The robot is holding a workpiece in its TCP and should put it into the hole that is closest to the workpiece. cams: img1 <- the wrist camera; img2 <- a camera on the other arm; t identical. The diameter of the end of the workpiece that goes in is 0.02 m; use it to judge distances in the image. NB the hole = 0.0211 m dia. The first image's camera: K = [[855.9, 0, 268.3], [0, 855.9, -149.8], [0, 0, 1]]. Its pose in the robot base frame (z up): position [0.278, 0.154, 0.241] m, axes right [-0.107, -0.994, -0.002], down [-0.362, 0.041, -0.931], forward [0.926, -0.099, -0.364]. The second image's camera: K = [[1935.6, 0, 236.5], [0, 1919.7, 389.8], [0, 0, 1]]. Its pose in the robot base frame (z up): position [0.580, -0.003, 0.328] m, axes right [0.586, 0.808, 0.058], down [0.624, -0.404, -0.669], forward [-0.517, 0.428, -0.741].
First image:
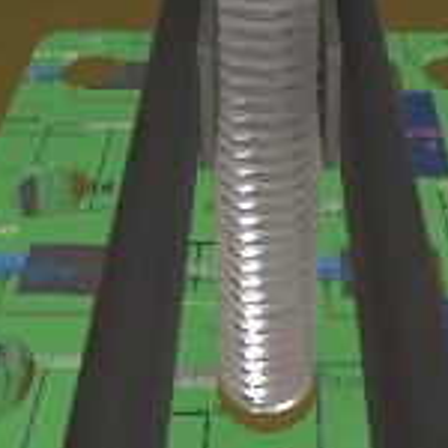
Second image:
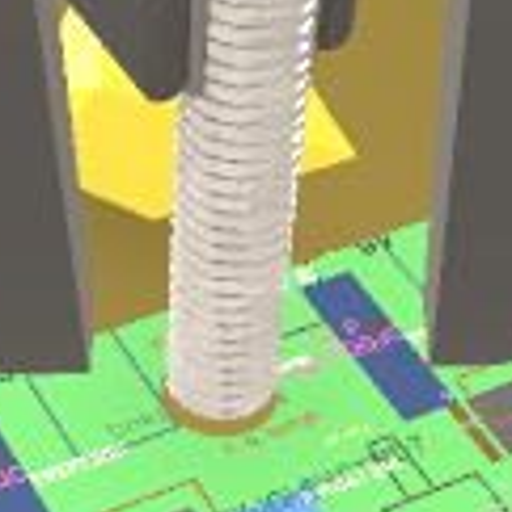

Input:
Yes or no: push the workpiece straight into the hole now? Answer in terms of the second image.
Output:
Yes. It's lined up and straight, so push it straight in.
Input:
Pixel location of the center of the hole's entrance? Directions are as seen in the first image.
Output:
[267, 381]
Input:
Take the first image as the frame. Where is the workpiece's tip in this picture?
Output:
[267, 370]
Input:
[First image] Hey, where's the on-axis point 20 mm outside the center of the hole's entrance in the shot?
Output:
[266, 310]
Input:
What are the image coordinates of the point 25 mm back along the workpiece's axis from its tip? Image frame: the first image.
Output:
[267, 278]
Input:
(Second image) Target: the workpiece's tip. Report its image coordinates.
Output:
[220, 380]
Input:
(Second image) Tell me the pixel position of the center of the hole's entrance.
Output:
[219, 392]
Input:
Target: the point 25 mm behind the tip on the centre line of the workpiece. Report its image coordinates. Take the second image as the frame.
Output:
[228, 280]
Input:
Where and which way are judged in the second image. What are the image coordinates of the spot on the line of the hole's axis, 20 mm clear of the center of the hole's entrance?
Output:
[225, 313]
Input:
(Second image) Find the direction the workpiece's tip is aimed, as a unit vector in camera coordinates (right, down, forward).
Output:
[-0.06, 0.67, 0.74]
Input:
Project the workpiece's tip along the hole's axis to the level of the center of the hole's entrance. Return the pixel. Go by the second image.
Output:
[219, 392]
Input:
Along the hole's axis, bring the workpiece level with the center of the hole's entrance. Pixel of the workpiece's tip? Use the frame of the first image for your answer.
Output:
[267, 381]
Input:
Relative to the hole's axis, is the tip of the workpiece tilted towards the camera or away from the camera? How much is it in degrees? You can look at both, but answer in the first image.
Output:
0°
